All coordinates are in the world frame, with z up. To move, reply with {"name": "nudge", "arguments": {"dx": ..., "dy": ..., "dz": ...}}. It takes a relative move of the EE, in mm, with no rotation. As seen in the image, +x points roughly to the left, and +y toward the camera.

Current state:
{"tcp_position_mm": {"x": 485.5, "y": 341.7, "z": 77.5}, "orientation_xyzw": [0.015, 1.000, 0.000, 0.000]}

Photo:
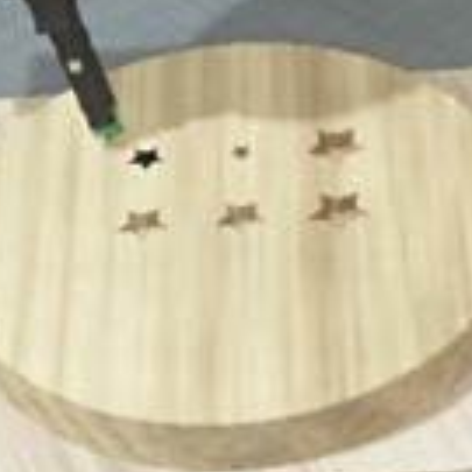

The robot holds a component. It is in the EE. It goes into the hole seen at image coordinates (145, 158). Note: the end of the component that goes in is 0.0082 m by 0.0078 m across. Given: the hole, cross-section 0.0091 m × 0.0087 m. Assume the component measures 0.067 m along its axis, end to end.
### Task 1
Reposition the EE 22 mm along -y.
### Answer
{"name": "nudge", "arguments": {"dx": 0.0, "dy": -22.0, "dz": 0.0}}
